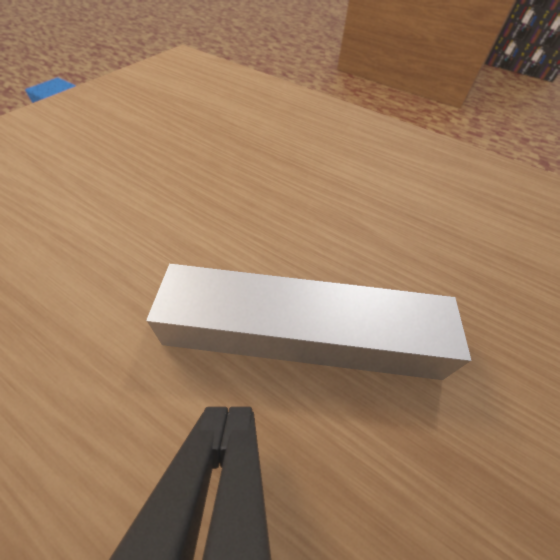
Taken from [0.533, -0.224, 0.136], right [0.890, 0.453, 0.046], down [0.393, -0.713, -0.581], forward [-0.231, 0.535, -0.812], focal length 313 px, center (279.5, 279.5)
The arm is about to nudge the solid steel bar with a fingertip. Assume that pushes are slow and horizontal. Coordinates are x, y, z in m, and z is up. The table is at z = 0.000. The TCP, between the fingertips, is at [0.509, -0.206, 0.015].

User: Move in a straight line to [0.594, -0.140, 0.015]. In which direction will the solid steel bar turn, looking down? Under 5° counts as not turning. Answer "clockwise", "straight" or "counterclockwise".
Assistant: straight
